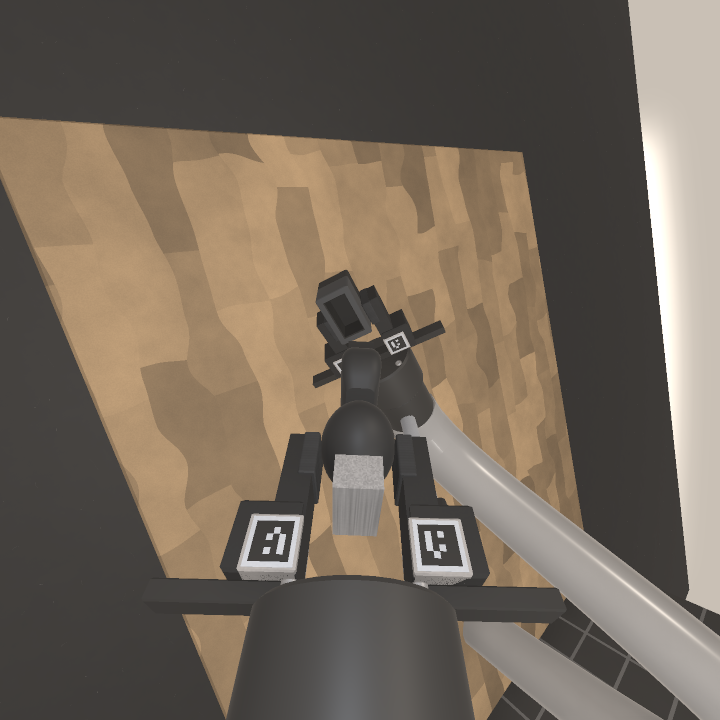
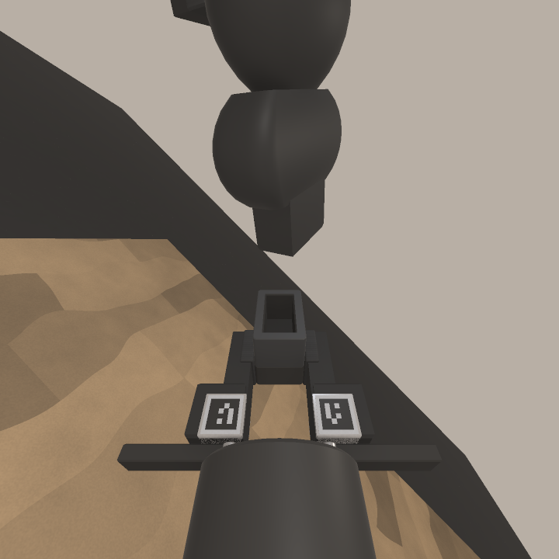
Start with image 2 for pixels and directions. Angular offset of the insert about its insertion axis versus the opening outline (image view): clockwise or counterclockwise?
clockwise
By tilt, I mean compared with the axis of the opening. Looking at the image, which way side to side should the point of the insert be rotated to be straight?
Left
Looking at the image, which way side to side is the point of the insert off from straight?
Right
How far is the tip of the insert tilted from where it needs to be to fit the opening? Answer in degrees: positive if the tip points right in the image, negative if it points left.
+4°
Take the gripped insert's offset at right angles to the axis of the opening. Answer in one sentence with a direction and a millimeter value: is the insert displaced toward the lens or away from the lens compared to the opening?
It is displaced 9.8 mm toward the lens.
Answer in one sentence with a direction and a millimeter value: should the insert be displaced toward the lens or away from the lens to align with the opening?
It should be displaced 9.8 mm away from the lens.
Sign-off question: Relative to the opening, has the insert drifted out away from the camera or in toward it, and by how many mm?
In toward the camera, 9.8 mm
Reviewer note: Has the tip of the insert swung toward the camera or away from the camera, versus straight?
The tip has swung 2° away from the camera.
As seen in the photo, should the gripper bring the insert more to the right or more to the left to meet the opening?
It should bring it more to the left.
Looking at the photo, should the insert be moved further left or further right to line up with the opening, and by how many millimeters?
Further left, 5.7 mm
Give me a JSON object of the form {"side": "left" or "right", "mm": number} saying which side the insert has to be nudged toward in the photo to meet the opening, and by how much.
{"side": "left", "mm": 5.7}
